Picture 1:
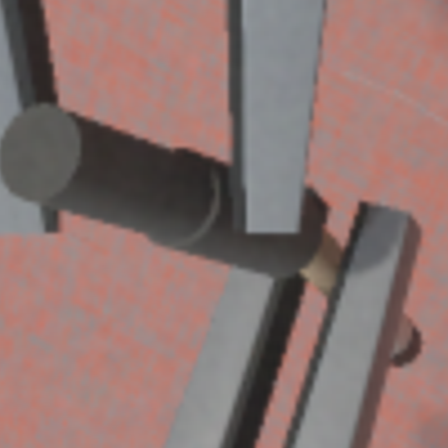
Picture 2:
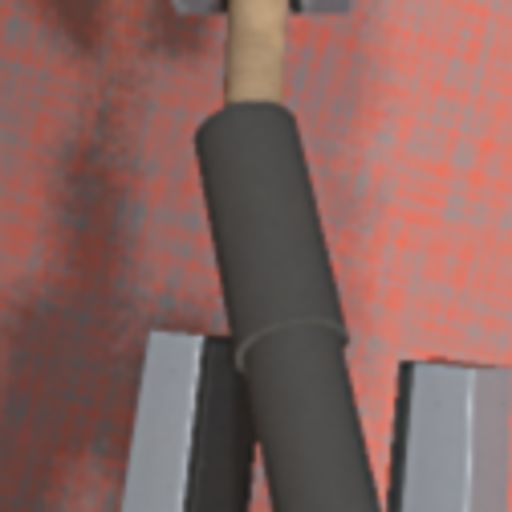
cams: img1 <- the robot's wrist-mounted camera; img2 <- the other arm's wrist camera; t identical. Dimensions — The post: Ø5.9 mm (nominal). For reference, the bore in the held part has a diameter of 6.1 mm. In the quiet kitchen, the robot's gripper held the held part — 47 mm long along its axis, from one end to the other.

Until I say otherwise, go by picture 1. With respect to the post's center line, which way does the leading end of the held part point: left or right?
Right
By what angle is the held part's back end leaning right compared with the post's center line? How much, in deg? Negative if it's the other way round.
-14.5
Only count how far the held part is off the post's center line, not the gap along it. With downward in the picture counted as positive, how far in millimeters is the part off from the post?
+1.7 mm
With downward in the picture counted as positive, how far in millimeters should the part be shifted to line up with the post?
-1.7 mm
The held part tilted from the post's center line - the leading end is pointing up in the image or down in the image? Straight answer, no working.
Up
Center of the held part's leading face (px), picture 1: (283, 233)
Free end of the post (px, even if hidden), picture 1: (289, 224)
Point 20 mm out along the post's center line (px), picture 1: (247, 179)
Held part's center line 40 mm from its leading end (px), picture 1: (83, 167)
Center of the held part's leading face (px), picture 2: (245, 131)
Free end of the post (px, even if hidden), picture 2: (252, 111)
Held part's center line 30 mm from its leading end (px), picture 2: (307, 419)
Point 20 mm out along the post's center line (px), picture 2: (244, 307)
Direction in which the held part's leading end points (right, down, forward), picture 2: [-0.22, -0.72, 0.65]
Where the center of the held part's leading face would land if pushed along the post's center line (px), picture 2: (246, 103)
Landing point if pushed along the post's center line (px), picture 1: (289, 239)
